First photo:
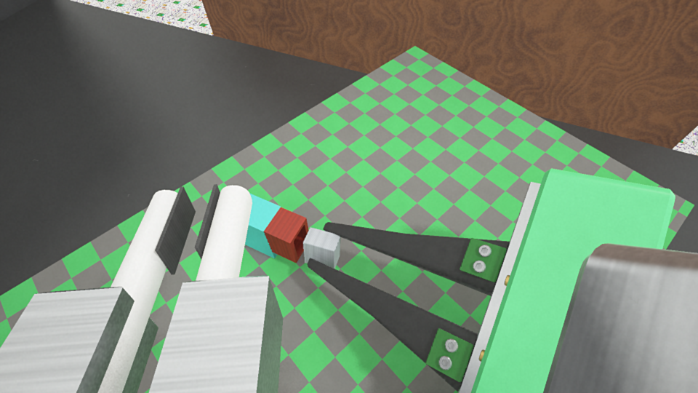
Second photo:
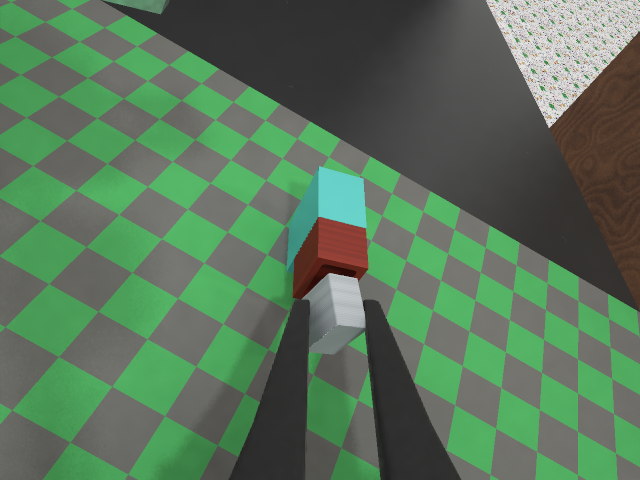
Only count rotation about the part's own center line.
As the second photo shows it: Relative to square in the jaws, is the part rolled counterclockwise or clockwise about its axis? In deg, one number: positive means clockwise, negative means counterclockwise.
31
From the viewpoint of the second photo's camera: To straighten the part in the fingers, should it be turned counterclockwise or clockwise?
Counterclockwise
